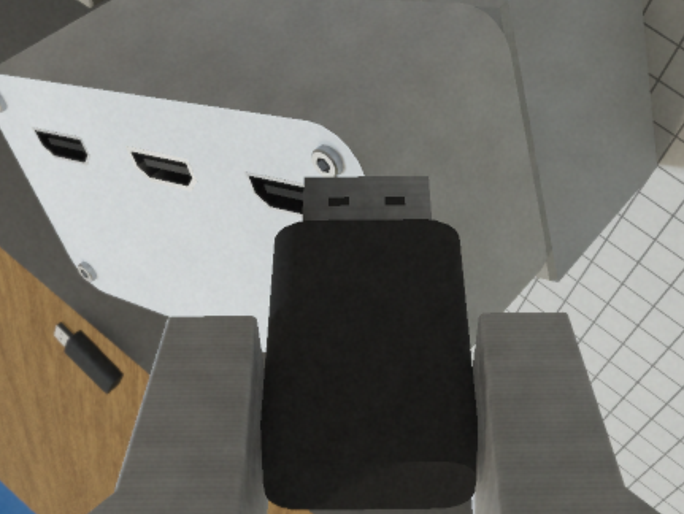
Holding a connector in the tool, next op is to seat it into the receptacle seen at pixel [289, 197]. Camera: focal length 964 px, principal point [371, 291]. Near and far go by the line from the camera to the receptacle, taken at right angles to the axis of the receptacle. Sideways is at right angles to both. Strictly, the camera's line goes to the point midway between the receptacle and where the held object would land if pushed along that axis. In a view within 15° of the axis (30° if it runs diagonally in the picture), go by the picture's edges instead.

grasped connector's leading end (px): [366, 189]
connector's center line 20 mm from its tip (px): [368, 325]
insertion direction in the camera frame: [0.61, -0.59, 0.53]
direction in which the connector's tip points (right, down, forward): [-0.01, -0.76, 0.65]
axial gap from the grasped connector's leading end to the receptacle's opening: 7.7 mm
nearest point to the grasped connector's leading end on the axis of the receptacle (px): [252, 228]
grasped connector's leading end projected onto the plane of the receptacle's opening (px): [406, 154]
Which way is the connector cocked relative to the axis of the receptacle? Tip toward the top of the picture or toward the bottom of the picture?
up
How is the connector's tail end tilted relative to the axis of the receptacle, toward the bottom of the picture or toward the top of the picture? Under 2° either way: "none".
down
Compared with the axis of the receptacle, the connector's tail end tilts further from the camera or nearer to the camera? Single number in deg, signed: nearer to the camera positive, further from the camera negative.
23.6
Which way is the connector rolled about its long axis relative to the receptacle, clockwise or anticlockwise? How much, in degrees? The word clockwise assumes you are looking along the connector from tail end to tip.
18.5° clockwise
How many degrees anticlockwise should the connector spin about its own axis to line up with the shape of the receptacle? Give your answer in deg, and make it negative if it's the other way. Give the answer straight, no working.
18.5
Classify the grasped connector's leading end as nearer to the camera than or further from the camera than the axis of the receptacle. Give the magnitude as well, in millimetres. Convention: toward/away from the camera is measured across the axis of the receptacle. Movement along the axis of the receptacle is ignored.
26.1 mm nearer
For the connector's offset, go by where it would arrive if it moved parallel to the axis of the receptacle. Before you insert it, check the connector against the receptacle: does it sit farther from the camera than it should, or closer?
Closer
